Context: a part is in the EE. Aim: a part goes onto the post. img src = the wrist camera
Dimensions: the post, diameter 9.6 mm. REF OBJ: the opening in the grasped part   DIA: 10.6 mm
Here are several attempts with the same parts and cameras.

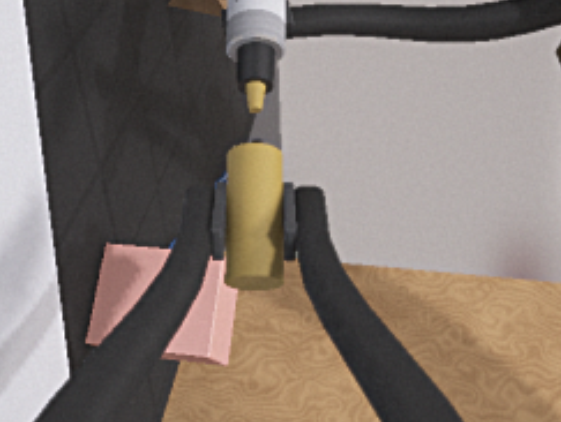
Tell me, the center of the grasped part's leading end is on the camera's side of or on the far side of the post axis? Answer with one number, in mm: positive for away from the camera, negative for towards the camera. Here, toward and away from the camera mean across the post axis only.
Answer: 0

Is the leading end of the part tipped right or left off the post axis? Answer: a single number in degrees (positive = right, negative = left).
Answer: 0

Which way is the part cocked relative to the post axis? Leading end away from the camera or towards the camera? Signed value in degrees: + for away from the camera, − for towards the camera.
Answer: 0

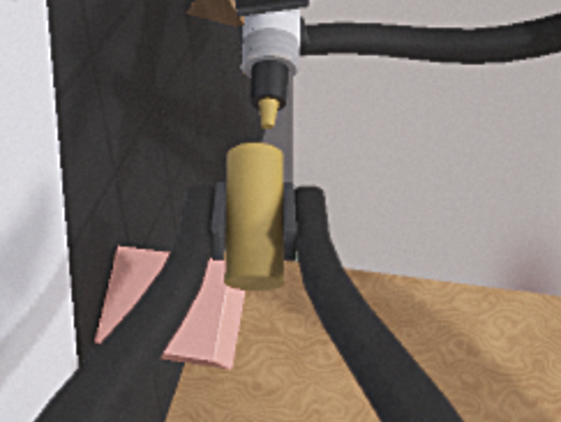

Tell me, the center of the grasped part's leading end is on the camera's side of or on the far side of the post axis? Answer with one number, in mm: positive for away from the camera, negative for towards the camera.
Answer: -6

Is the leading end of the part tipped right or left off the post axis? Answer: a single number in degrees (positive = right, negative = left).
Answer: -2

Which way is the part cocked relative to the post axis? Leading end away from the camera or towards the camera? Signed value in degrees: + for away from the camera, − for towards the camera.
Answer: 0

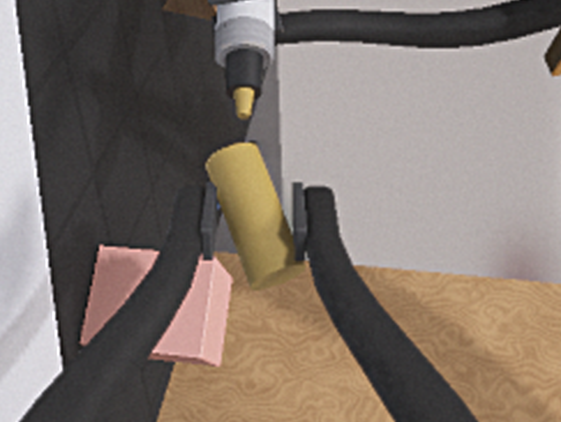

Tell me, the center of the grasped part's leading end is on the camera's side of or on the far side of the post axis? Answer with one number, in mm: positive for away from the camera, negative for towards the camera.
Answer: -3

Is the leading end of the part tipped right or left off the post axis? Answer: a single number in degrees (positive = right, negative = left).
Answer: -20

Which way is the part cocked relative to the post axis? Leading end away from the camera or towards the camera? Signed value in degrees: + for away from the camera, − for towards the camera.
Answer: 1

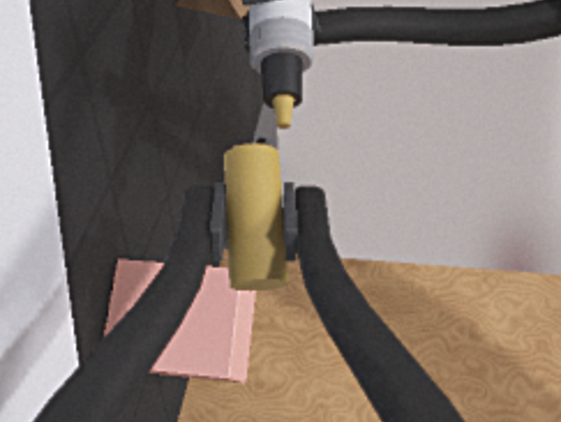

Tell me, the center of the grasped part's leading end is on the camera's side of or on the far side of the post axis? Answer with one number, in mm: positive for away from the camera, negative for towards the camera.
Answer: 8

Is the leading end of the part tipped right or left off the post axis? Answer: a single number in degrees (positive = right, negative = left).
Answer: -3

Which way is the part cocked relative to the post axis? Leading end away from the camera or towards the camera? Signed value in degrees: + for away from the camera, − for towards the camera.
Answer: -3

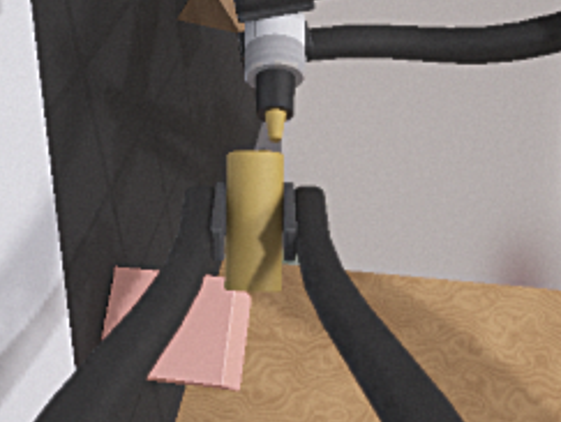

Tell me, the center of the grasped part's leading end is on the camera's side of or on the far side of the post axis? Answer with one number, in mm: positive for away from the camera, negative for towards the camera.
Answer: -1

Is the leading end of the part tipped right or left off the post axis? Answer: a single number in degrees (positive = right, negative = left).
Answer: 1

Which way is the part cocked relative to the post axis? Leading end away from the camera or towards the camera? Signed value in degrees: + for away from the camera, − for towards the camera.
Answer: -19

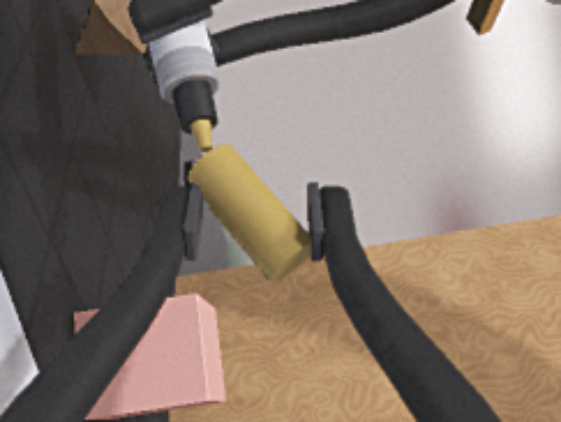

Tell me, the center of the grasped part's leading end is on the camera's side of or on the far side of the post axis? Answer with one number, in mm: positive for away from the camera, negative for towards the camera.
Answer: 0

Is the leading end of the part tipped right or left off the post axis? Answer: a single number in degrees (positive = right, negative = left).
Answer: -24

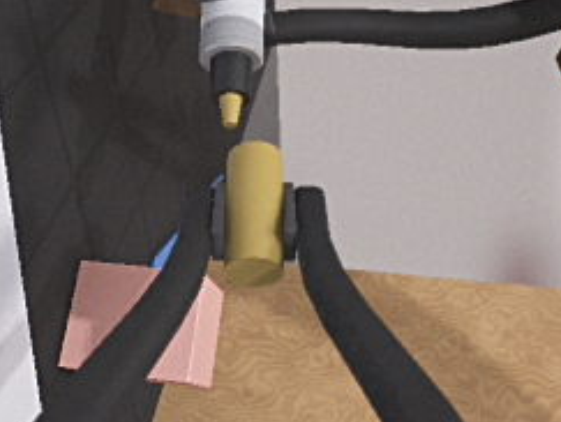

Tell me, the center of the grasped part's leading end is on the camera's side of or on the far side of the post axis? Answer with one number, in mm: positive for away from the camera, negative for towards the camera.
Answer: 12

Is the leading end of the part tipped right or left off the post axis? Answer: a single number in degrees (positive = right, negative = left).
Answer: 0

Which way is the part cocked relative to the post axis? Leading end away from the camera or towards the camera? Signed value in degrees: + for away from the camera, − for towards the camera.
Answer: 13

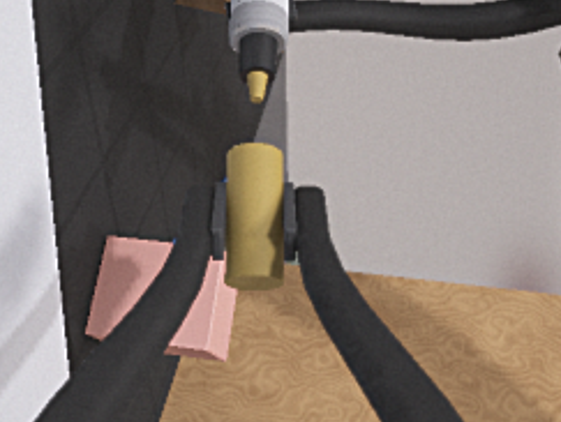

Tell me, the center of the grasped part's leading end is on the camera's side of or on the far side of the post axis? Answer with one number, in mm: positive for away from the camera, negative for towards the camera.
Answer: 0

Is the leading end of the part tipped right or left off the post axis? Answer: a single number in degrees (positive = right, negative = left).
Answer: -1

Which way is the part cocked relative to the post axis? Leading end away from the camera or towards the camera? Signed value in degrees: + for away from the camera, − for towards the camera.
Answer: -1
